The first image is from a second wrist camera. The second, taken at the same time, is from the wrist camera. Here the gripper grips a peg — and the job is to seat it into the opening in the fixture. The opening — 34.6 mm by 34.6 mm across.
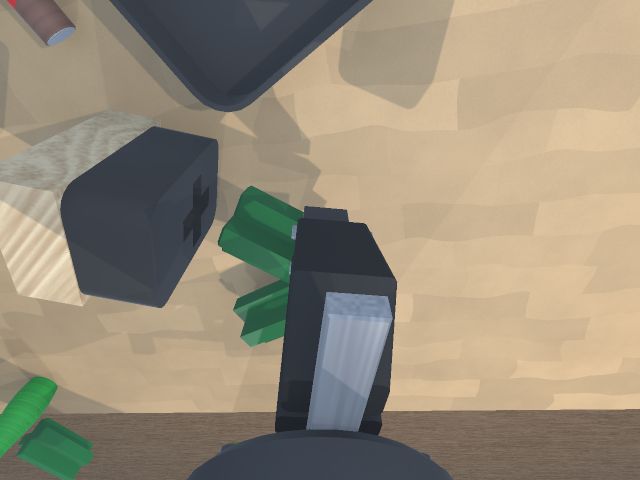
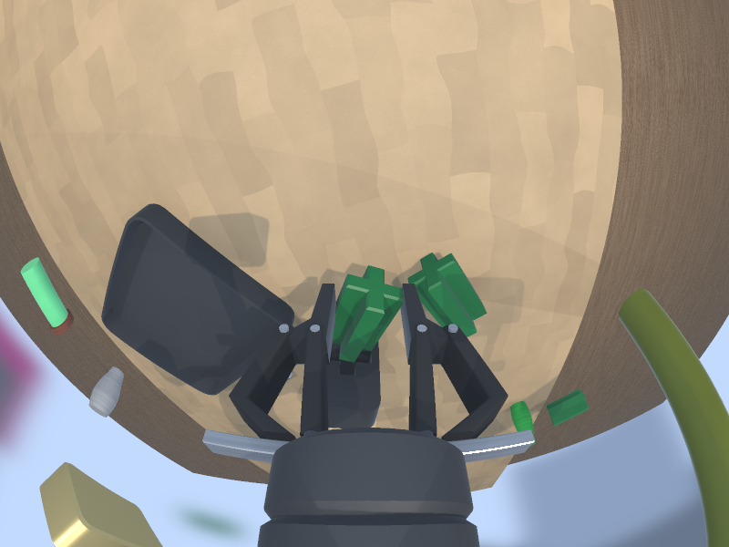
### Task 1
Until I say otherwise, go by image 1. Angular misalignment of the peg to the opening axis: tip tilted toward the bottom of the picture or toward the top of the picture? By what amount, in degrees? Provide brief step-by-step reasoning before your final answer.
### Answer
Tip at (234, 217)
30 mm back along its center line: (291, 246)
If it were straight, that would be at (297, 230)
The difference has a component of 16.9 px toward the bottom of the picture
At about 2.1 px/mm, that's 16.9 / 2.1 = 8.0 mm
Its tail end leans asin(8.0 / 30) = 15° that way, so its tip points toward the top of the picture
Final answer: up, 15°

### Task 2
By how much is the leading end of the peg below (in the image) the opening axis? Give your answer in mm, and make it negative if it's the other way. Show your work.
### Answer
Tip at (234, 217), opening at (197, 211)
Gap along the axis ≈ 17.4 mm
Pushed straight in, it lands at (197, 210)
Its miss has a component of 1.5 px toward the top of the picture
Scale that way ≈ 2.14 px/mm
Offset = 1.5 / 2.14 = 0.7 mm
Final answer: -0.7

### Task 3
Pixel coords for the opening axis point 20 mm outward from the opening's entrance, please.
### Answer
(239, 220)

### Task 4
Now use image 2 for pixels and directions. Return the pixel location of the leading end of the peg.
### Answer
(348, 340)

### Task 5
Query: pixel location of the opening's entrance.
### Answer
(348, 355)

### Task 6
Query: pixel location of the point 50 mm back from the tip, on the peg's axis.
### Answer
(372, 295)

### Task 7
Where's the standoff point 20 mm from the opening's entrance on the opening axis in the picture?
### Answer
(349, 337)

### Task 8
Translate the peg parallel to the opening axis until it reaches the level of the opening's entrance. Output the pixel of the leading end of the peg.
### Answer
(346, 355)
